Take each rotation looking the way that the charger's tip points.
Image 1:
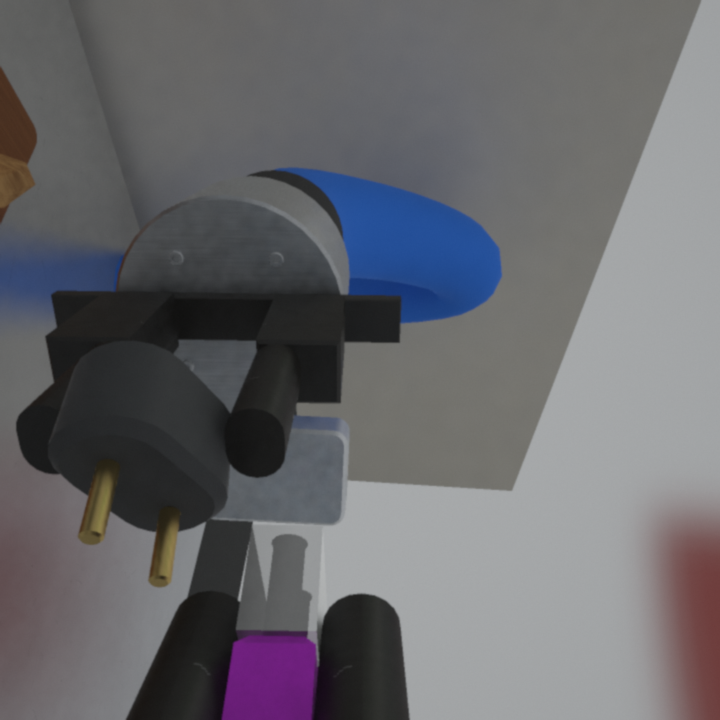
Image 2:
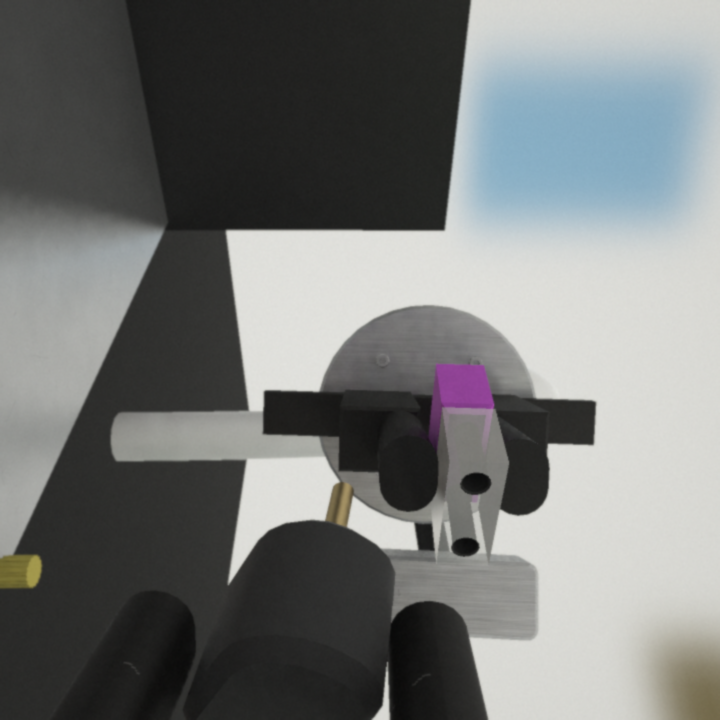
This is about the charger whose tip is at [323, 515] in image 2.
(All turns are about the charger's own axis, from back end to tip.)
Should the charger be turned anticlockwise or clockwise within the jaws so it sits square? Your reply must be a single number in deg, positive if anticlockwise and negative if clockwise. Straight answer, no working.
26

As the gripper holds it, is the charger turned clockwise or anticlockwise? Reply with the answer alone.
Clockwise
